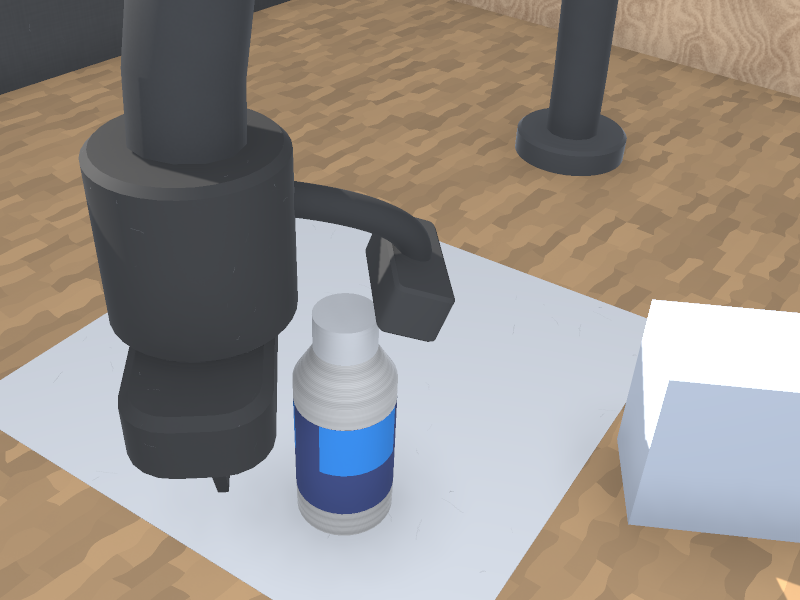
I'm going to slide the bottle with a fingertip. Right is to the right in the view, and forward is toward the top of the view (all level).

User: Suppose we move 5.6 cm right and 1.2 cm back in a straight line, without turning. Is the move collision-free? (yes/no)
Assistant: no
